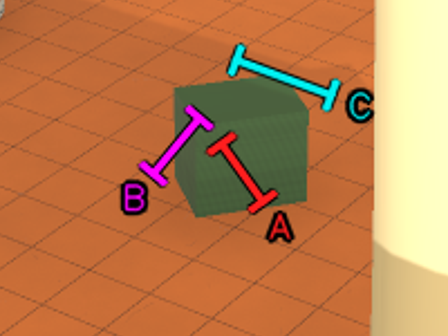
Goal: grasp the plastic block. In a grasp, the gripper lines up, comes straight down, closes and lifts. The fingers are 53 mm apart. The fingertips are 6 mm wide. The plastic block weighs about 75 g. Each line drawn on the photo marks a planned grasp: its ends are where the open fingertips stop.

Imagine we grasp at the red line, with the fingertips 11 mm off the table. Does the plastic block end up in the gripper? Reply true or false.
true
